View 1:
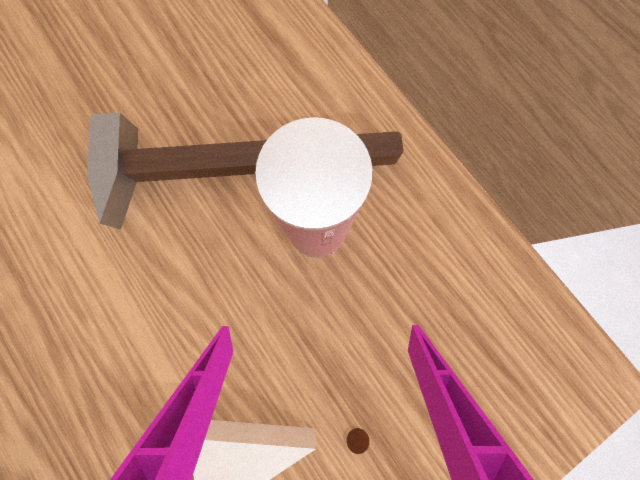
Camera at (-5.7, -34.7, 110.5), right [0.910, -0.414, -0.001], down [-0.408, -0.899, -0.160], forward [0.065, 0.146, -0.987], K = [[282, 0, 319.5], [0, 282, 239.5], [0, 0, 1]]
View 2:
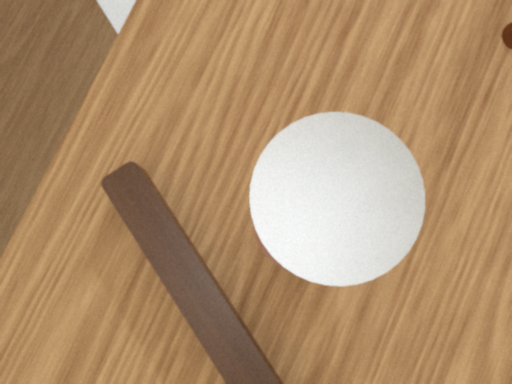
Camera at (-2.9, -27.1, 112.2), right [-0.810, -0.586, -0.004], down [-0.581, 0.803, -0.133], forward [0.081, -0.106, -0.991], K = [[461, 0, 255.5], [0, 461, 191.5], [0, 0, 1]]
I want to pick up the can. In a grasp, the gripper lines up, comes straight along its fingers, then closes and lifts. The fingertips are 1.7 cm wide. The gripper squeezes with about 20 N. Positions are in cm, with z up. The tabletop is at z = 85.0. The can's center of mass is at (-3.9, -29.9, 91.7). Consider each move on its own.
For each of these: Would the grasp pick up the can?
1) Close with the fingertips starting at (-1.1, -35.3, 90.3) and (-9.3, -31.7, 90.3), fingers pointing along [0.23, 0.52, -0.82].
No
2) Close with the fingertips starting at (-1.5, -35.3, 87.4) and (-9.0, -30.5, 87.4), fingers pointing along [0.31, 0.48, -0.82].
No
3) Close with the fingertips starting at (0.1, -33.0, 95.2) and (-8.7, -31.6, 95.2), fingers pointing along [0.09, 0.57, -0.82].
No
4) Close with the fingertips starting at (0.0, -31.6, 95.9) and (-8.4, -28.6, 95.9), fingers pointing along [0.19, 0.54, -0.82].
Yes
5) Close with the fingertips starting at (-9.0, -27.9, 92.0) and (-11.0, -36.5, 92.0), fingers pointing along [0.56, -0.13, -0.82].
No
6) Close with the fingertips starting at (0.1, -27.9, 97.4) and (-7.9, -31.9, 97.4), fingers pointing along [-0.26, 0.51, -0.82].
Yes
